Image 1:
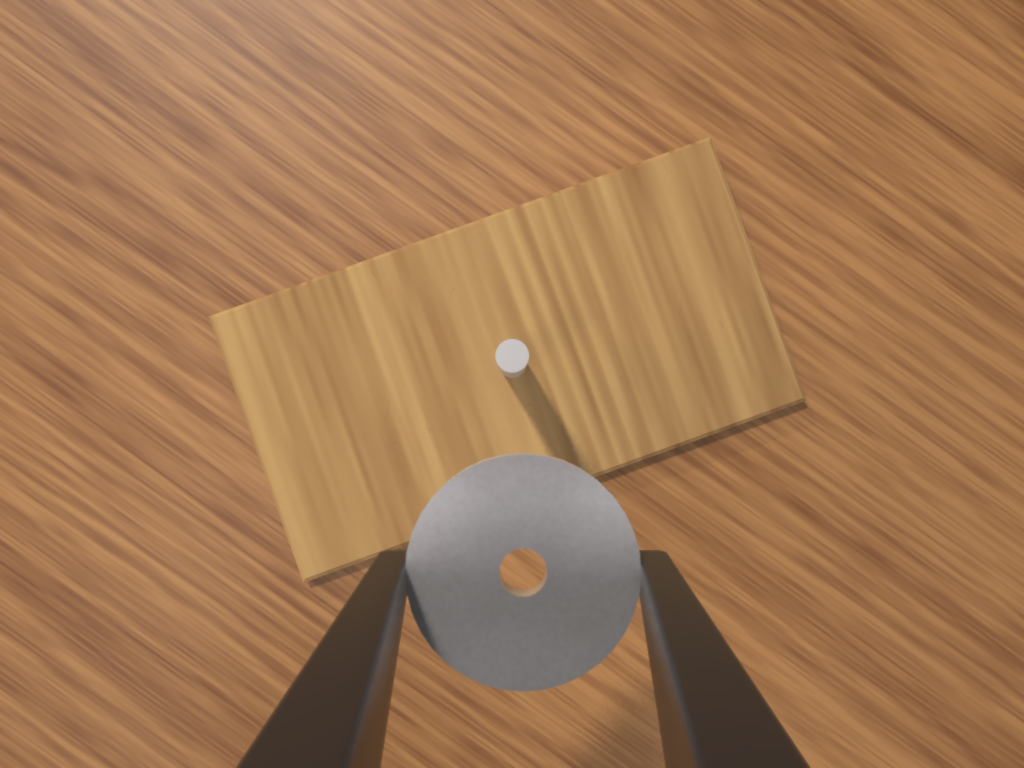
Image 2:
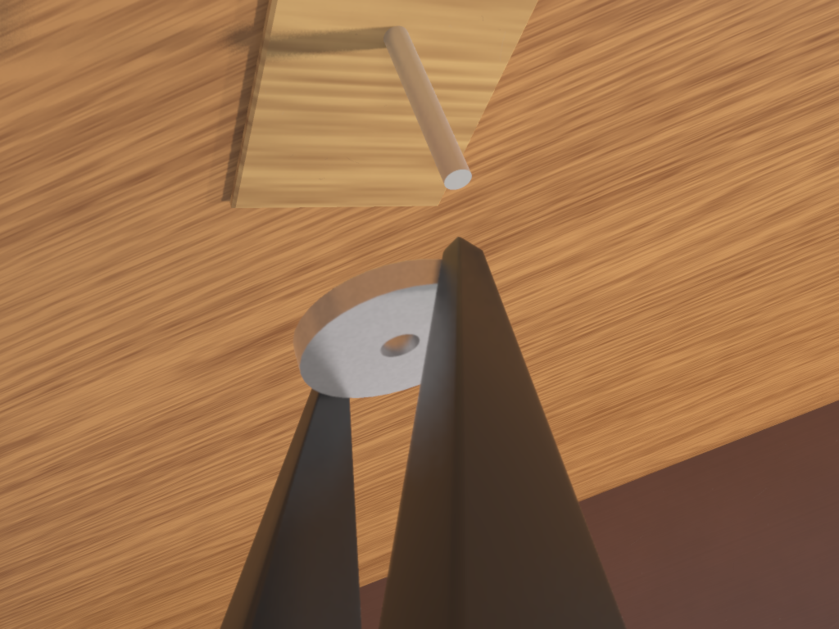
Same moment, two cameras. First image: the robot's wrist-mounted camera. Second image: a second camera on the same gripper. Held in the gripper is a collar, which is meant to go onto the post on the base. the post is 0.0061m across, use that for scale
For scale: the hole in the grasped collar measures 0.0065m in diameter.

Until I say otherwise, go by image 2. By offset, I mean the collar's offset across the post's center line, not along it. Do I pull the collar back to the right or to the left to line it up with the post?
right
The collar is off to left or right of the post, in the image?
Left
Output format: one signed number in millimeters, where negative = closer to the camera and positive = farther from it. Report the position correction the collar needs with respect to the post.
23.8
